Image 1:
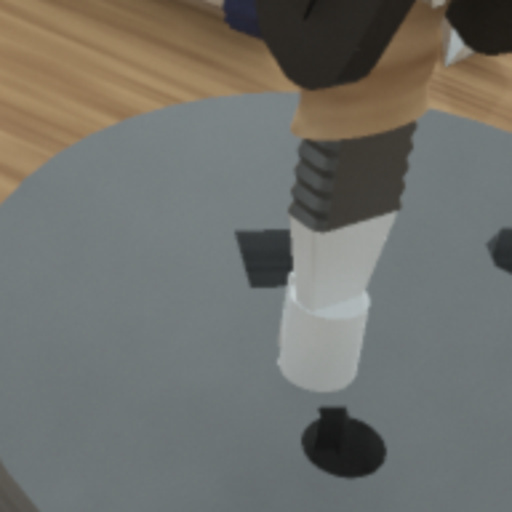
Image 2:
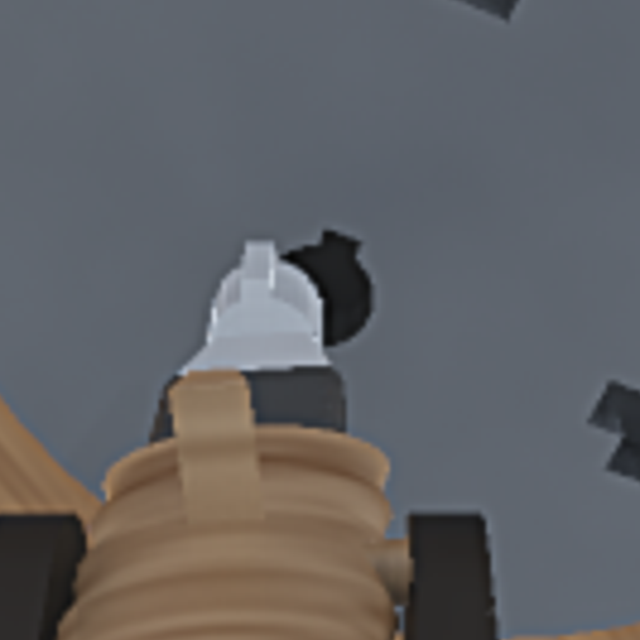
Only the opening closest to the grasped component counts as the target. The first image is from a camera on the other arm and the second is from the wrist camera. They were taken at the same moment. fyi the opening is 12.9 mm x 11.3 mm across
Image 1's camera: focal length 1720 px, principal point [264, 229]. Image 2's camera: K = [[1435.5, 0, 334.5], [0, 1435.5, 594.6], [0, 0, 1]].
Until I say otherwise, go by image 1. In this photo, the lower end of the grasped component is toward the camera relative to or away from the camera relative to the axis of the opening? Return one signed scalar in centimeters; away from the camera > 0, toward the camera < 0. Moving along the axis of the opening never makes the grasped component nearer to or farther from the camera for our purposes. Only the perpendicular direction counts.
0.0
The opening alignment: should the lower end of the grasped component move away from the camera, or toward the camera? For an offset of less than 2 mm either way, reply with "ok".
ok
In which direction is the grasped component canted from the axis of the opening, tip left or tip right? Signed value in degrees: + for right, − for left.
2.6
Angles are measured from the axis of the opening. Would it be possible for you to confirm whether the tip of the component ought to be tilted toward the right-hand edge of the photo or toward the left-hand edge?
It ought to be tilted toward the left-hand edge.
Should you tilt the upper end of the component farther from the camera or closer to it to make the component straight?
closer
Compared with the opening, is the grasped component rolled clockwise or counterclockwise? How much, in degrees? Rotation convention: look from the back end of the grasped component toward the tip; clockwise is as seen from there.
counterclockwise, 25.5°
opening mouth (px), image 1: [343, 446]
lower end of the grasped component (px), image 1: [317, 369]
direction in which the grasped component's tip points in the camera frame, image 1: [-0.13, 0.85, 0.51]
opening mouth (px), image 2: [318, 297]
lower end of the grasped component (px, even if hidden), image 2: [267, 310]
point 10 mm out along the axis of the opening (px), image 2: [311, 342]
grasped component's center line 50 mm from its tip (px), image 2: [234, 569]
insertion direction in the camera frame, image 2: [0.06, -0.60, 0.80]
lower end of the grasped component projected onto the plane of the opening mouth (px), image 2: [278, 258]
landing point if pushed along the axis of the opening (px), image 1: [302, 434]
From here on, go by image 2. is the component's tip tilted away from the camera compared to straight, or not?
yes
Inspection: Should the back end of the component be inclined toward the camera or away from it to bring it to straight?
The back end should be inclined 7.4° away from the camera.
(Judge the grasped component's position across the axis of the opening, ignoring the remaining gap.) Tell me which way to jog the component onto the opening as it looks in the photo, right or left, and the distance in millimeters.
Right, 5 millimeters
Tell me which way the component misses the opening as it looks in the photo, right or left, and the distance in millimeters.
Left, 5 millimeters
